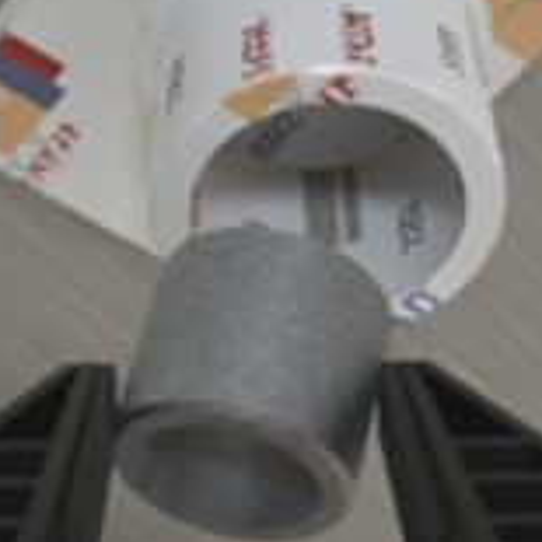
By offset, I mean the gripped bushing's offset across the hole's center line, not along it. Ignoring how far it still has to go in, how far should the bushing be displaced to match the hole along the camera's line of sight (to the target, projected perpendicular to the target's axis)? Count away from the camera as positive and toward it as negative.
-1.9 mm
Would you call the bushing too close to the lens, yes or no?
No
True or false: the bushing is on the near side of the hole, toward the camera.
False
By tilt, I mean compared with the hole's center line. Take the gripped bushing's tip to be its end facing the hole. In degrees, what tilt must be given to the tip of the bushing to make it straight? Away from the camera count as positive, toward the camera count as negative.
+9°
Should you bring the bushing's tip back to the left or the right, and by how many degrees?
The left, 14°
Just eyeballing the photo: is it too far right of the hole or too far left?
It's too far left.
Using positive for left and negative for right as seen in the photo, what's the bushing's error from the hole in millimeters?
+6.2 mm
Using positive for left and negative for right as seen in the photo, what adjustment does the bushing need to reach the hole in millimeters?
-6.2 mm
